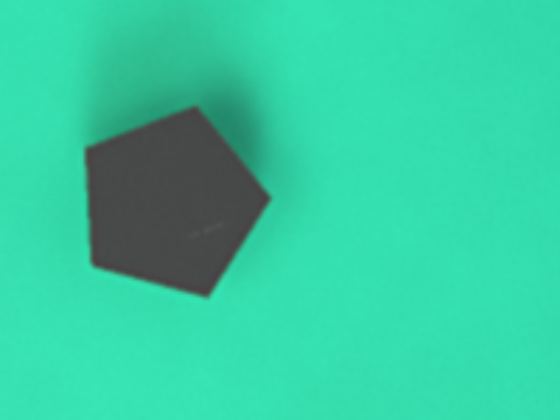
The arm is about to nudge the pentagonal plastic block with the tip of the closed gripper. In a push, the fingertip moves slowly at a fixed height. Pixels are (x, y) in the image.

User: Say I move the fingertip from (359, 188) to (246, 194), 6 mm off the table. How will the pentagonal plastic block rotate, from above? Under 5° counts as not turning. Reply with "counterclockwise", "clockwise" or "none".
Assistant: none
